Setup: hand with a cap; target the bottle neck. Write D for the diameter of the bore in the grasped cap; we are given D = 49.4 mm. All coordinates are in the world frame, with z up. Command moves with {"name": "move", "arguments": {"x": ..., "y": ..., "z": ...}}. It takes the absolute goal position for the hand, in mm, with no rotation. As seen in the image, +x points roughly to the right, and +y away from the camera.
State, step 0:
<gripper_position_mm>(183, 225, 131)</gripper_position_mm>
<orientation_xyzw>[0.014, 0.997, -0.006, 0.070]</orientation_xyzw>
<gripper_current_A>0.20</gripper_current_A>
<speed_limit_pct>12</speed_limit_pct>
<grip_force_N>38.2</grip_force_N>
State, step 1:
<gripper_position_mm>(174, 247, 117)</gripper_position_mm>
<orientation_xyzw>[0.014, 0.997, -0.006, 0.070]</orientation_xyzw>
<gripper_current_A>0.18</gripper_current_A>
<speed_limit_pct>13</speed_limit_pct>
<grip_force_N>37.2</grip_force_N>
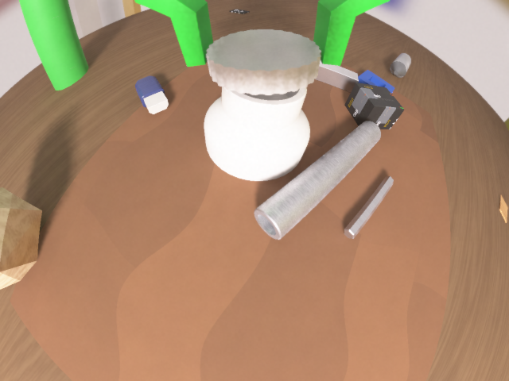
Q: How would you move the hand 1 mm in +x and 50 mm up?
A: {"name": "move", "arguments": {"x": 175, "y": 247, "z": 167}}
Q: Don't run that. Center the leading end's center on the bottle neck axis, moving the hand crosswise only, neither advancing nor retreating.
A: {"name": "move", "arguments": {"x": 177, "y": 252, "z": 117}}
